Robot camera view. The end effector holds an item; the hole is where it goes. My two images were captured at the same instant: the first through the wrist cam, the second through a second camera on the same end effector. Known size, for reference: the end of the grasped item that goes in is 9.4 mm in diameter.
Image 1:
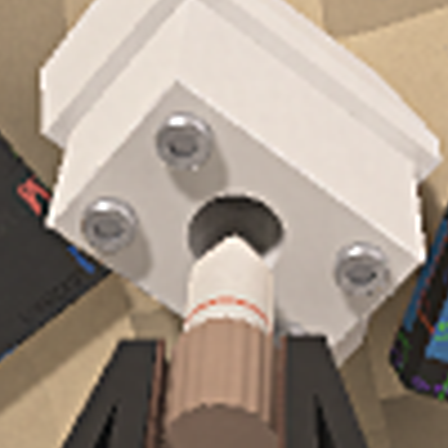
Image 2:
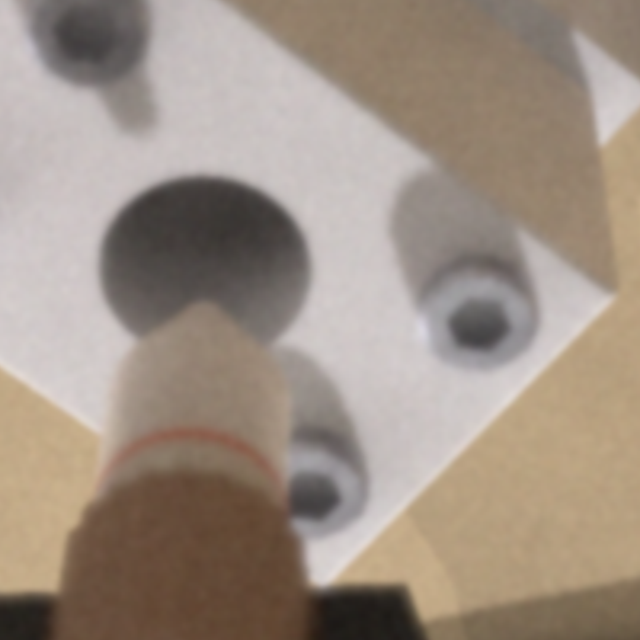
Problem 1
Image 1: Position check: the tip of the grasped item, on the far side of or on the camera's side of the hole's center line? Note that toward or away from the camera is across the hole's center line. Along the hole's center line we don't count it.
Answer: Camera's side

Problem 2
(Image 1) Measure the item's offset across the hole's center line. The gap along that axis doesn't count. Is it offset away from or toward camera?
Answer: Toward

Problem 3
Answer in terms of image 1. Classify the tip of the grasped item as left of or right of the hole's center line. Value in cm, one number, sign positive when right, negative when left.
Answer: -0.01

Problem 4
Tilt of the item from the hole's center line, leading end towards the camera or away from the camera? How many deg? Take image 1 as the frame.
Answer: 0°
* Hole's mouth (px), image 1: (235, 237)
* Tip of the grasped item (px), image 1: (234, 244)
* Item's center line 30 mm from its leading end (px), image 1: (223, 398)
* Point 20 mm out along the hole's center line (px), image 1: (229, 332)
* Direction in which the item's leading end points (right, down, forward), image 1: [-0.04, -0.52, 0.85]
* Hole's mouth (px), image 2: (205, 270)
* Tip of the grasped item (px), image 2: (204, 321)
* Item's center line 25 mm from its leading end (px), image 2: (185, 583)
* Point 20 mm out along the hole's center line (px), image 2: (190, 466)
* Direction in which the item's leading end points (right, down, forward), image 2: [-0.04, -0.52, 0.85]
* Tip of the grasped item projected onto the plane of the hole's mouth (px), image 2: (206, 288)
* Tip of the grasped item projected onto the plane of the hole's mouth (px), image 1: (235, 229)
